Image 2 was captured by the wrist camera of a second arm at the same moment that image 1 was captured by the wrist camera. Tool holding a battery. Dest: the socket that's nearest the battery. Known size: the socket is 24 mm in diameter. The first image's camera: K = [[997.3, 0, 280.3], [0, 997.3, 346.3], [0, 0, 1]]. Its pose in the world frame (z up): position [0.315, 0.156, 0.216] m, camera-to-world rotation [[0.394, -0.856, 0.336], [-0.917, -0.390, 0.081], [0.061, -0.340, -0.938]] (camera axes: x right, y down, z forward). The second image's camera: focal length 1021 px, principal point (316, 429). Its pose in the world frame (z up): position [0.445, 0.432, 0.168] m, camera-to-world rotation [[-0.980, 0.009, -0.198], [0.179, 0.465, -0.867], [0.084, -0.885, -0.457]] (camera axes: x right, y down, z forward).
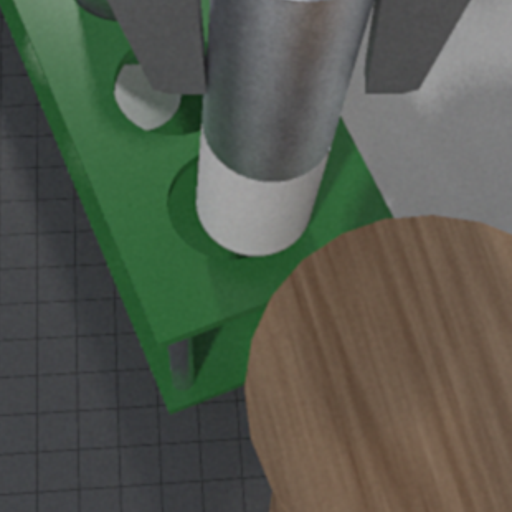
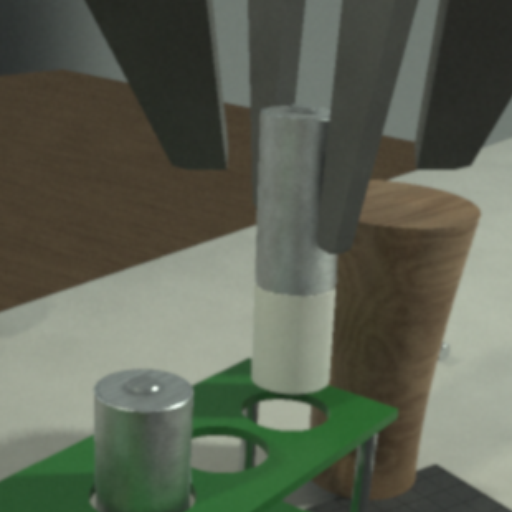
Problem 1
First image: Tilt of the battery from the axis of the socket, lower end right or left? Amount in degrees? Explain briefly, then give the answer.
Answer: Lower end at (253, 204)
50 mm back along its center line: (284, 32)
If it were straight, that would be at (267, 30)
The difference has a component of 17.8 px right
At about 7.31 px/mm, that's 17.8 / 7.31 = 2.4 mm
Its tail end leans asin(2.4 / 50) = 3° that way, so its lower end points left
So: 3° left

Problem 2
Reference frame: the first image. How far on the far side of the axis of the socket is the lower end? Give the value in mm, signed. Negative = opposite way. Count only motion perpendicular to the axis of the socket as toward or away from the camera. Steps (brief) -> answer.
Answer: The first image: lower end at (253, 204), socket at (230, 202)
The second image: lower end at (290, 379), socket at (285, 409)
Let g be the gap along the axis, d the offset away from the first image's camera, and s the offset to the right in the first image
s ≈ 4.5 mm
In the first image it looks -0.1 mm out along the axis: 0.47 g + 0.88 d - 0.02 s = -0.1
In the second image it looks 8.2 mm out along the axis: 0.9 g - 0.24 d + 0.37 s = 8.2
Solving: g = 6.4 mm, d = -3.4 mm
So: -3.4

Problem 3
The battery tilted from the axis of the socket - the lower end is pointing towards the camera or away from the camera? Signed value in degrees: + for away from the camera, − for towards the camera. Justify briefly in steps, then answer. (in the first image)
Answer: Lower end at (253, 204)
50 mm back along its center line: (284, 32)
If it were straight, that would be at (267, 30)
The difference has a component of 0.1 px away from the camera
At about 6.08 px/mm, that's 0.1 / 6.08 = 0.0 mm
Its tail end leans asin(0.0 / 50) = 0° that way
So: 0

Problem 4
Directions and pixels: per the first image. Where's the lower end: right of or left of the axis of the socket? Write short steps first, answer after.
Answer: Lower end at (253, 204), socket at (230, 202)
Gap along the axis ≈ 6.4 mm
Pushed straight in, it lands at (252, 220)
Its miss has a component of 23.5 px right
Scale that way ≈ 5.26 px/mm
Offset = 23.5 / 5.26 = 4.5 mm
So: Right
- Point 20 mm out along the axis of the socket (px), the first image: (231, 147)
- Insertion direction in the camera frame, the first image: [-0.06, 0.34, 0.94]
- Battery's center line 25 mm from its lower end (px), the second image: (294, 290)
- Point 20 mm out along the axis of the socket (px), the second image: (291, 340)
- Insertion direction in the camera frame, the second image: [-0.08, 0.89, 0.46]
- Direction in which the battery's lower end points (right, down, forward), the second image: [-0.06, 0.91, 0.42]
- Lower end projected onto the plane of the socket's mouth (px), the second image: (288, 400)

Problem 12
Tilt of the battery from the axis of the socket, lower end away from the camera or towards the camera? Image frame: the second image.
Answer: Towards

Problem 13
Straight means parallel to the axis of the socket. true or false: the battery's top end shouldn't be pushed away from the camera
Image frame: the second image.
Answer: true

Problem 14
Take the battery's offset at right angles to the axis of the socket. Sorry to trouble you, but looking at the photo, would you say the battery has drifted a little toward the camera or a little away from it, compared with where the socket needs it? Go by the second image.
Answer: away

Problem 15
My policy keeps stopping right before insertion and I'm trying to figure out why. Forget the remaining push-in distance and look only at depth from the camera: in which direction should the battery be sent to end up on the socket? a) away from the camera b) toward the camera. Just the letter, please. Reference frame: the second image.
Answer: b
